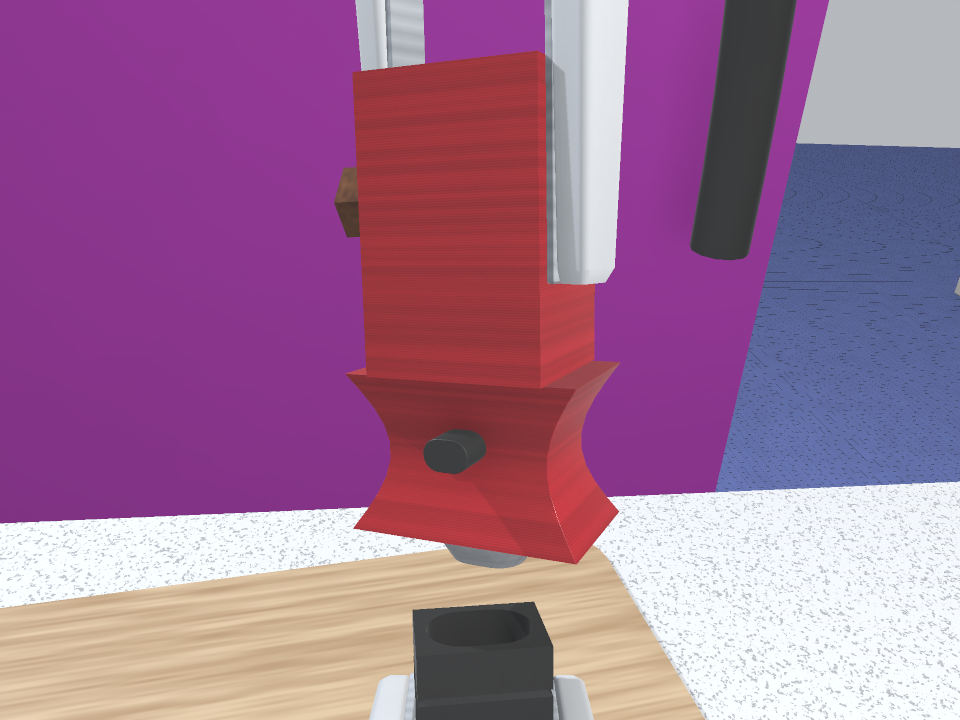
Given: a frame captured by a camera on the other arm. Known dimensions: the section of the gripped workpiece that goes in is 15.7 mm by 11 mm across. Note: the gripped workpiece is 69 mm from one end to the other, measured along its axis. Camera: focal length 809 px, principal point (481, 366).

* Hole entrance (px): (479, 627)
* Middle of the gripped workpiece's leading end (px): (489, 555)
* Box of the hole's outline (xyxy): [426, 609, 532, 646]
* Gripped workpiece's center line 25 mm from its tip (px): (485, 392)
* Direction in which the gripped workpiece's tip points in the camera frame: [0.02, 0.98, 0.17]
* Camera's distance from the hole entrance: 12.9 cm
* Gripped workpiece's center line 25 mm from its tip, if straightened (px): (487, 391)
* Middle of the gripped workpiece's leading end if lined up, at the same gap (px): (478, 556)
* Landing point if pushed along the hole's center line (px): (490, 626)
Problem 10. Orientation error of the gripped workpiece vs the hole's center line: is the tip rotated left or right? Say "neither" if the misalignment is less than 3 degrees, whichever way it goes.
neither
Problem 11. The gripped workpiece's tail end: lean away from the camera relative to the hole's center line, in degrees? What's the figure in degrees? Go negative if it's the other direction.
-2
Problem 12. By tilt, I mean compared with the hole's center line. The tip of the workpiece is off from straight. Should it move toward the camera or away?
toward
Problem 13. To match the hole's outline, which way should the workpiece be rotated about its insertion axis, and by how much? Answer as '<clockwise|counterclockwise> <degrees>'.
counterclockwise 32
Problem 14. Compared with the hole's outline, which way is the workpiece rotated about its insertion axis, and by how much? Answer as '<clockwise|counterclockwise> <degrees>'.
clockwise 32
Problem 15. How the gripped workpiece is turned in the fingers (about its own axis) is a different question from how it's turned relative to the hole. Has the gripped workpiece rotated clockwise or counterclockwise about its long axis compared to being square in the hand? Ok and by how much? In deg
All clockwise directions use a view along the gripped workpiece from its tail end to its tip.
23 degrees counterclockwise
